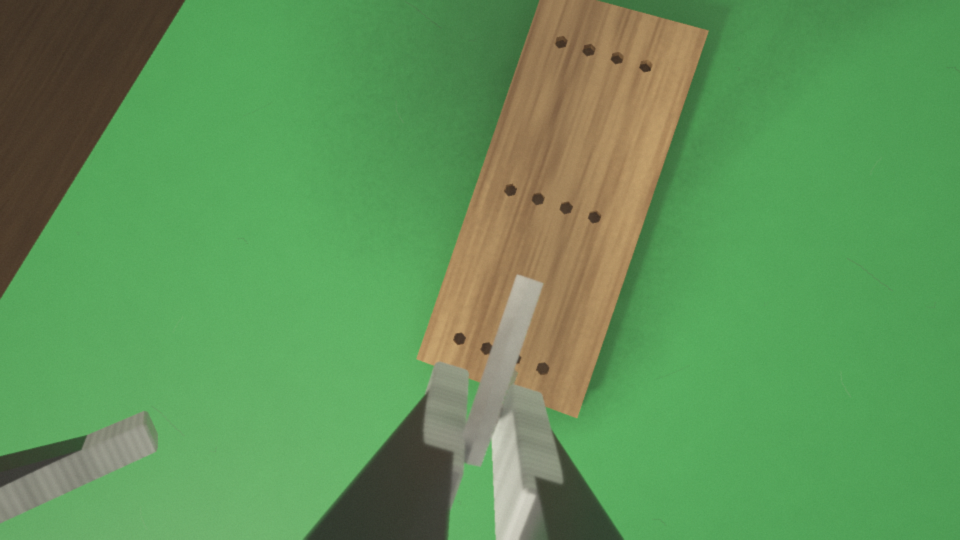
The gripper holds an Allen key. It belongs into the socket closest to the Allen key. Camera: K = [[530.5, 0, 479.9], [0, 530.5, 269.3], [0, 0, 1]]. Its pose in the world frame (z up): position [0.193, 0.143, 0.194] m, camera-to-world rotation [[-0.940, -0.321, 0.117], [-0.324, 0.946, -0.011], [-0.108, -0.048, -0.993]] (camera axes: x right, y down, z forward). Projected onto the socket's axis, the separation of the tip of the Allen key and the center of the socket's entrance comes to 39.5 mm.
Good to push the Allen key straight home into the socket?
Yes. It's lined up and straight, so push it straight in.

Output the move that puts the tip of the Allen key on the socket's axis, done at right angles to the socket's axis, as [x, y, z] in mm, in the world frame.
[0.3, 0.5, 0.0]

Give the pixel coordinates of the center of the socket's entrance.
(514, 358)

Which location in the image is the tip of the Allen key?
(510, 374)

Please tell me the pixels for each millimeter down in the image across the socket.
2.9

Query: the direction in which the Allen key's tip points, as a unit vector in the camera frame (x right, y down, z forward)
[0.13, 0.05, 0.99]

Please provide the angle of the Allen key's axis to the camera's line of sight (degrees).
9

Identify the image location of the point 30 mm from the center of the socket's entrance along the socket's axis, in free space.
(510, 370)

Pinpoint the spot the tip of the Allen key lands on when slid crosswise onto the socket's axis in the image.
(508, 375)

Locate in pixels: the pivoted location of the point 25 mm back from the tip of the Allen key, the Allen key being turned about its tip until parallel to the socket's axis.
(504, 390)

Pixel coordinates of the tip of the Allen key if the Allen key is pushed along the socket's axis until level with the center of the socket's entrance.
(516, 357)
